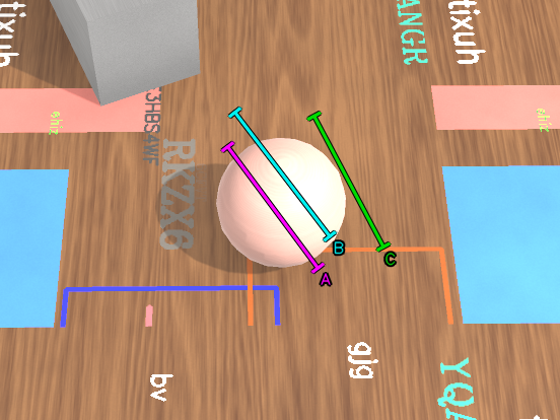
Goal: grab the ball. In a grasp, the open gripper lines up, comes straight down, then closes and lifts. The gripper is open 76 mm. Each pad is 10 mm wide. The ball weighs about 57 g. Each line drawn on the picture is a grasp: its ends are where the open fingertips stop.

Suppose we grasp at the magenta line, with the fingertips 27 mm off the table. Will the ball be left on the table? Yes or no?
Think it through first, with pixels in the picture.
Open fingertips: (227, 146) and (317, 268)
Way in: clear.
The fingers overlap it by 30 mm from their tips.
Width at the pads: 56 mm
Once gripped, the pads press on it head-on.
Weight: about 57 g
Center of mass: (281, 202), 4 mm horizontally from the middle of where it's gripped
The pads can hold that.
Answer: No
